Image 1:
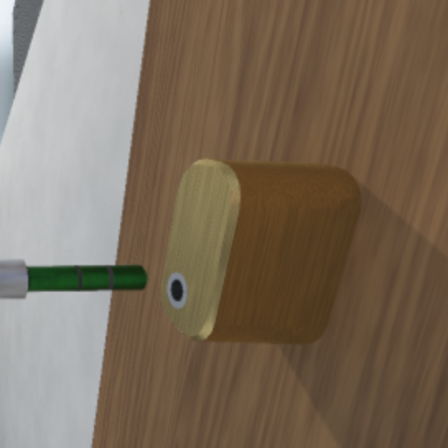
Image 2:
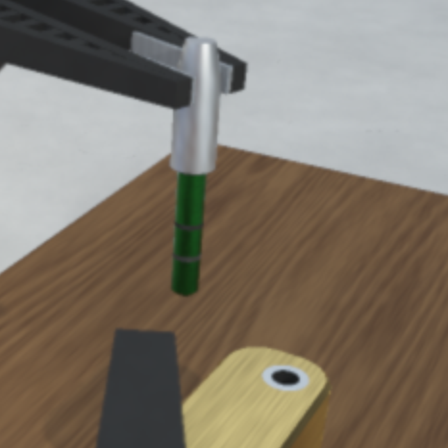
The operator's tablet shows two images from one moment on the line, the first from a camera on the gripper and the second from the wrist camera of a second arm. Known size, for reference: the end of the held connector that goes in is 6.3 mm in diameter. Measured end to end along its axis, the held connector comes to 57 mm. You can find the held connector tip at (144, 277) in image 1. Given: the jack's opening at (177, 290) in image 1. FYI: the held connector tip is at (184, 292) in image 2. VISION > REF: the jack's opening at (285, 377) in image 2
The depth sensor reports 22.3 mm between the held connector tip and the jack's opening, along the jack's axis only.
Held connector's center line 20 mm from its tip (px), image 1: (63, 278)
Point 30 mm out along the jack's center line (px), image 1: (79, 287)
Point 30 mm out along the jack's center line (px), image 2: (301, 265)
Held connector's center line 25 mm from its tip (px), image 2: (191, 188)
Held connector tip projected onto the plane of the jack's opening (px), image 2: (177, 374)
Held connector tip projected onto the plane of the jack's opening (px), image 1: (233, 280)
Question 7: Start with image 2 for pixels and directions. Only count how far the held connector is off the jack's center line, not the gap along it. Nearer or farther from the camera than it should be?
nearer
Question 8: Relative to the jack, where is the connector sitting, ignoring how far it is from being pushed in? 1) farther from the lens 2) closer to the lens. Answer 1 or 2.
2
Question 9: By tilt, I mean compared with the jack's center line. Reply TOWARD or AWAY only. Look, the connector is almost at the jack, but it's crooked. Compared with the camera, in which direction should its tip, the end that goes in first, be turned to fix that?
AWAY
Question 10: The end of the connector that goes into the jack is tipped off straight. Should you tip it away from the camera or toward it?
away
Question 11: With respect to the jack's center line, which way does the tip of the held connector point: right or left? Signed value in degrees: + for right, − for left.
+1
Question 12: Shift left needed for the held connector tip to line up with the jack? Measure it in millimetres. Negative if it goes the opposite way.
-25.3
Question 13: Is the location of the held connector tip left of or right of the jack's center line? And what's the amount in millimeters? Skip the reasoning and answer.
25.3 mm left
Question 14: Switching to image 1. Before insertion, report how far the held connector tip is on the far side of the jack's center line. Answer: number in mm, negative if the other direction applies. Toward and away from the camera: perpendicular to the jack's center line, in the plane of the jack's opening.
-25.4
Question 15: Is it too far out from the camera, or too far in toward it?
Too far in toward the camera, 25.4 mm.
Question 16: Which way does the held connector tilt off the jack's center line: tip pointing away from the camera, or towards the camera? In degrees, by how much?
1 deg away
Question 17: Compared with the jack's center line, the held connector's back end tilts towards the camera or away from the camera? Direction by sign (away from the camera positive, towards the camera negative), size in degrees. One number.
-1
